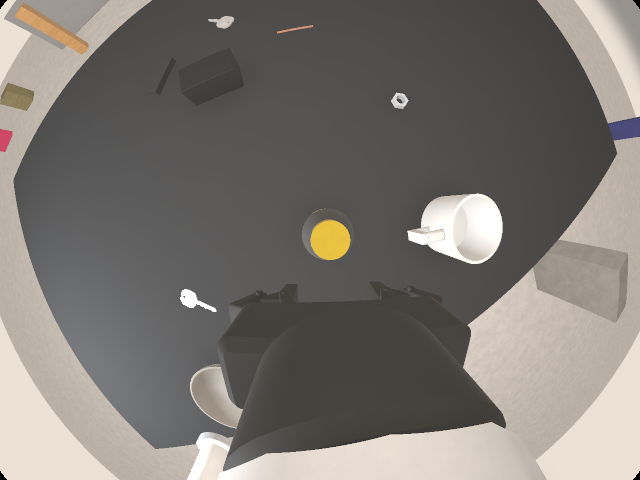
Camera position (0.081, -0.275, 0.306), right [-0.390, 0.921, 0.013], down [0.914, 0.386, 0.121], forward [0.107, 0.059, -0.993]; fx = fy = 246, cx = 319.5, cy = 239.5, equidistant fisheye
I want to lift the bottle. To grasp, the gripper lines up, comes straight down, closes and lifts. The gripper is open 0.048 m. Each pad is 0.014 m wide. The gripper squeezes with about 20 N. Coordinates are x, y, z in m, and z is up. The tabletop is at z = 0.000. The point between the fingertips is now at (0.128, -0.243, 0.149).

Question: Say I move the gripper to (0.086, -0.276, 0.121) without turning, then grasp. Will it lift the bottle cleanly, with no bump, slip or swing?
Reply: No.

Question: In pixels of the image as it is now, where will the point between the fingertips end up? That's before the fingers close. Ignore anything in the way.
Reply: (313, 214)

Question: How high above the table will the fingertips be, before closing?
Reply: 0.121 m
